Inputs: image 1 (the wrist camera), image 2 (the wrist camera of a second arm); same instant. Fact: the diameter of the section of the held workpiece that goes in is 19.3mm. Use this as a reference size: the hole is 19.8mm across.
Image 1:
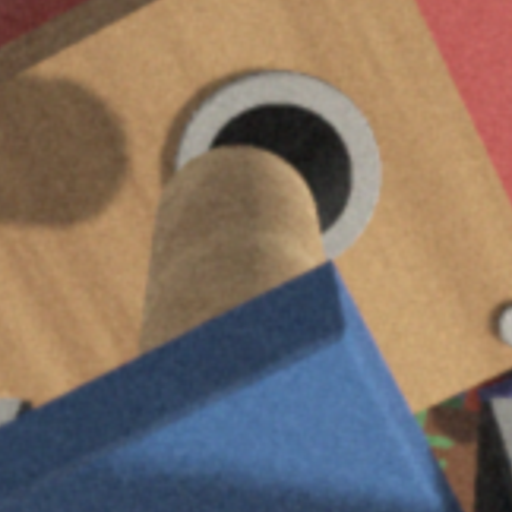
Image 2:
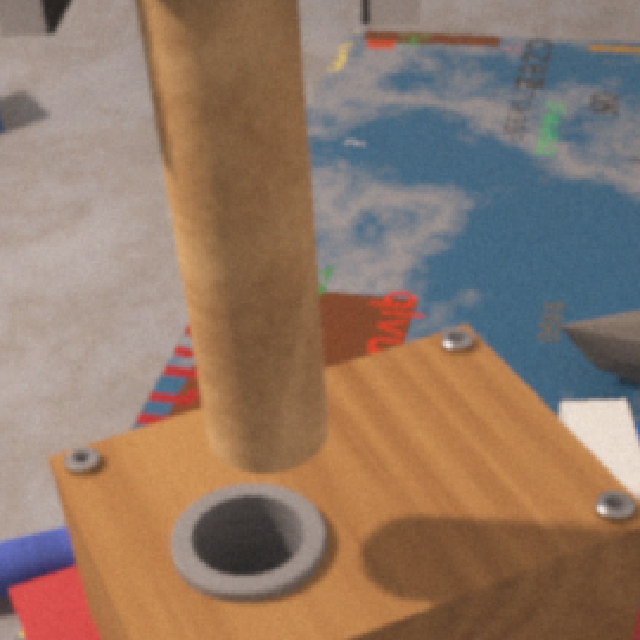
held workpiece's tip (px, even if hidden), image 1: (235, 222)
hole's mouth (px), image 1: (277, 177)
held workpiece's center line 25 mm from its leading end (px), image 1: (237, 286)
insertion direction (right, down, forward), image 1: [0.00, -0.40, 0.92]
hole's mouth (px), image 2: (247, 534)
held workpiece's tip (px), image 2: (269, 441)
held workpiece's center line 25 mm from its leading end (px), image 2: (254, 312)
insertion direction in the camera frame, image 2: [0.06, 0.72, 0.70]
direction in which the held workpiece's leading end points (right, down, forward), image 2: [0.08, 0.71, 0.70]
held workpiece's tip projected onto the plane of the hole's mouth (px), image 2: (278, 534)
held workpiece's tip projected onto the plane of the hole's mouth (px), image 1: (237, 177)

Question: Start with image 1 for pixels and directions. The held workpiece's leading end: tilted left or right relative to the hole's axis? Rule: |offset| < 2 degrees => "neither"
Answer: neither

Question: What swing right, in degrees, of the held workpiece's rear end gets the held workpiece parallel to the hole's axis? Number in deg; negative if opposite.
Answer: -1

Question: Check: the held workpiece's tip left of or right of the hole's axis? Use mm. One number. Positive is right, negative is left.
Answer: -5.3

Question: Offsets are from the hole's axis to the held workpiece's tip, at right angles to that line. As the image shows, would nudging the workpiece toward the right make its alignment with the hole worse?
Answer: No
